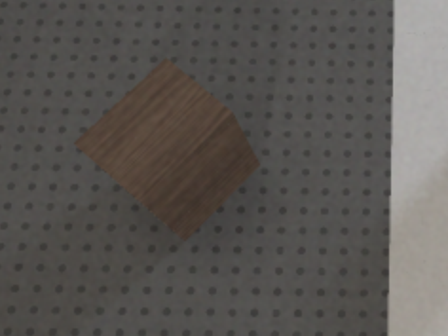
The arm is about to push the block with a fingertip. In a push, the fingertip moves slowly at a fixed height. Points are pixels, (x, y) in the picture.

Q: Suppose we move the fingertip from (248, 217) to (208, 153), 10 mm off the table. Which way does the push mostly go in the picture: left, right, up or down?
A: up

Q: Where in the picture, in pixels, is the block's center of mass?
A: (176, 155)

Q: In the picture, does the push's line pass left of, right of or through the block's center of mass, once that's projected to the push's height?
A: Right of it

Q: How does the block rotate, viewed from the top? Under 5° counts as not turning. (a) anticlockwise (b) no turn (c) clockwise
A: a
